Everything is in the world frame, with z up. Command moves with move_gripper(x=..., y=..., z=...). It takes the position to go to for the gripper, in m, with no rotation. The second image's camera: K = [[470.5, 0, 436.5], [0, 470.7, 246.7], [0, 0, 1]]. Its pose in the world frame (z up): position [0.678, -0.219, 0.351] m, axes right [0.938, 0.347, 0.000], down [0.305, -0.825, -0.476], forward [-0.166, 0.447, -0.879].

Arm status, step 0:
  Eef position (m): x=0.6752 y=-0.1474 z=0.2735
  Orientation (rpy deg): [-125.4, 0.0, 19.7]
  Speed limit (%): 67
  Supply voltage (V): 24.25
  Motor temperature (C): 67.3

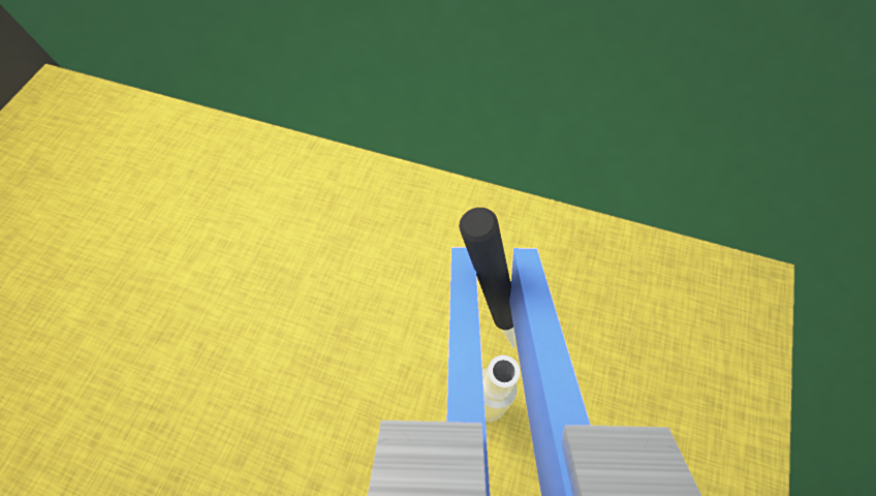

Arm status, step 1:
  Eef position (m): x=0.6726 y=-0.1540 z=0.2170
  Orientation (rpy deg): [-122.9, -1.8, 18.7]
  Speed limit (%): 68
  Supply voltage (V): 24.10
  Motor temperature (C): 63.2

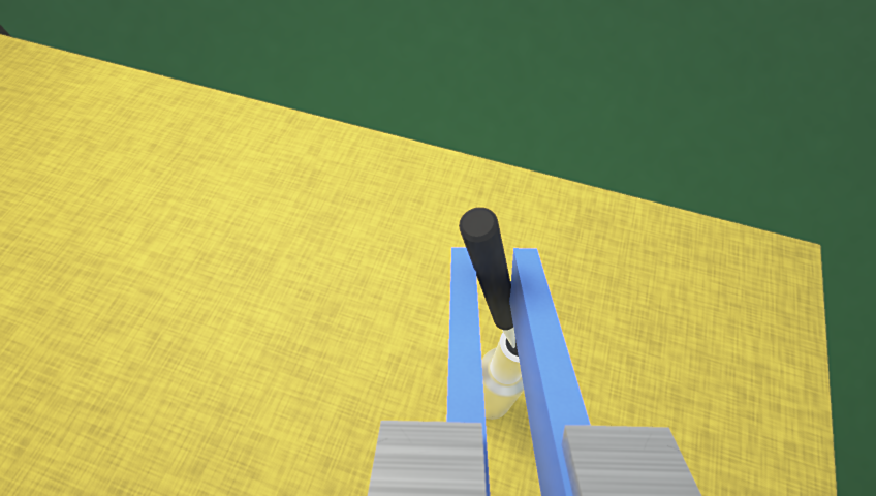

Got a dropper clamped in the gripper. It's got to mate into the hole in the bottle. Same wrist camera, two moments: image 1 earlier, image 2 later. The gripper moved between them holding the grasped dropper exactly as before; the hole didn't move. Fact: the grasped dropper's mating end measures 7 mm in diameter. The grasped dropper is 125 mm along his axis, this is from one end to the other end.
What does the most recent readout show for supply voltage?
24.10 V
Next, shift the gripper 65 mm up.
move_gripper(x=0.6726, y=-0.1540, z=0.2820)
